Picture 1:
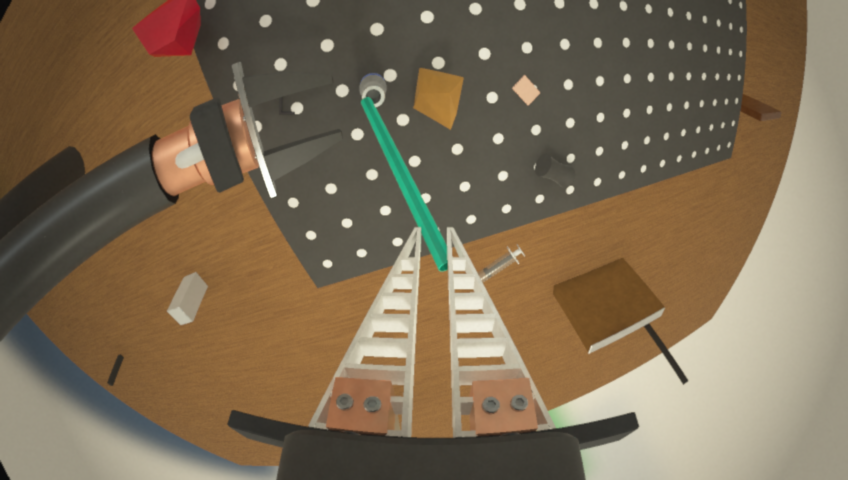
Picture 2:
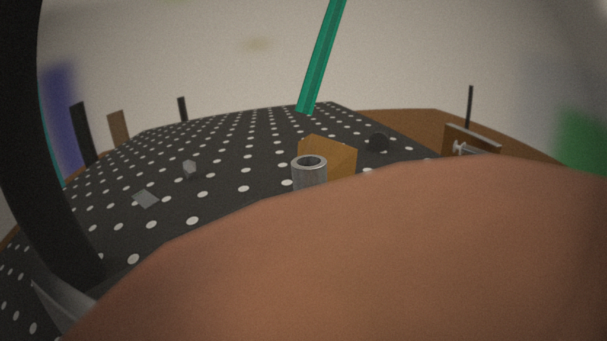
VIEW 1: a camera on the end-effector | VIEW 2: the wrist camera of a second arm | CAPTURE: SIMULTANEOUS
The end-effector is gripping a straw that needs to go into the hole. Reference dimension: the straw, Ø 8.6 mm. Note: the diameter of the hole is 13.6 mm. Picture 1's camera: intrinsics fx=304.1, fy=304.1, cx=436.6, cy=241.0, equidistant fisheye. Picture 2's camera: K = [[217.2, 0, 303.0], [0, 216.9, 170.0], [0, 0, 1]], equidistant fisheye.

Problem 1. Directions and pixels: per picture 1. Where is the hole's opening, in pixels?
[373, 96]
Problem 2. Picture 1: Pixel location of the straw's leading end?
[366, 101]
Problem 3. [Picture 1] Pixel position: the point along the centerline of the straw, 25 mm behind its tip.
[374, 117]
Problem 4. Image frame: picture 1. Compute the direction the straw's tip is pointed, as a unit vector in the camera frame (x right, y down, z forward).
[-0.39, -0.78, 0.48]
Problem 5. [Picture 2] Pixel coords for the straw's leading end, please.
[303, 113]
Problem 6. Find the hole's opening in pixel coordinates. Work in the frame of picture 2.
[308, 161]
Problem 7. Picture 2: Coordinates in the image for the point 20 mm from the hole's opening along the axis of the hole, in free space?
[306, 125]
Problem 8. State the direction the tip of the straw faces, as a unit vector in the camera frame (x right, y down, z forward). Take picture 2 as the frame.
[-0.28, 0.93, 0.24]
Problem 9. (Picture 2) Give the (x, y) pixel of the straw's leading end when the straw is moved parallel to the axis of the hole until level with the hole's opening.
[306, 165]
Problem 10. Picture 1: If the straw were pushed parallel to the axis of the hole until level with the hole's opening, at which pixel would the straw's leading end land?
[366, 96]
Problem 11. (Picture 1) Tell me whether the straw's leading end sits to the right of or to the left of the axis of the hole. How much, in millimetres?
5.5 mm left
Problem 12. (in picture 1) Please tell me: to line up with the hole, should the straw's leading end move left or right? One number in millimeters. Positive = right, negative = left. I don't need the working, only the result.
5.5
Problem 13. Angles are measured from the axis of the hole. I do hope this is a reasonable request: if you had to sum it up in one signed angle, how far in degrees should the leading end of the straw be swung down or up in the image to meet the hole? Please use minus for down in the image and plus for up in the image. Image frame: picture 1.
-19.6°
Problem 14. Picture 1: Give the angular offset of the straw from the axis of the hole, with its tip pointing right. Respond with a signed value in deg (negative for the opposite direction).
-12.1
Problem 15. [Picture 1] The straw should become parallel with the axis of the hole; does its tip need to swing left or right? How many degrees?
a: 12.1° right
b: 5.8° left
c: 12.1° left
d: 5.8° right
a
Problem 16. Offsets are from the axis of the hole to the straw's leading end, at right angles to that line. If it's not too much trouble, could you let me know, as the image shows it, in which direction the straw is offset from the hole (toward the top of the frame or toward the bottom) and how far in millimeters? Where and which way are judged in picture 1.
Toward the top of the frame, 1.1 mm
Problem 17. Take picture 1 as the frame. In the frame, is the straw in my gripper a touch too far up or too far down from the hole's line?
up
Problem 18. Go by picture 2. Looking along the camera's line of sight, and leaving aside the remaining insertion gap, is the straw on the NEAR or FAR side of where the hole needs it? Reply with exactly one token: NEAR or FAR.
NEAR
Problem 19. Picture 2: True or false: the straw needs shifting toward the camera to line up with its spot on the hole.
False
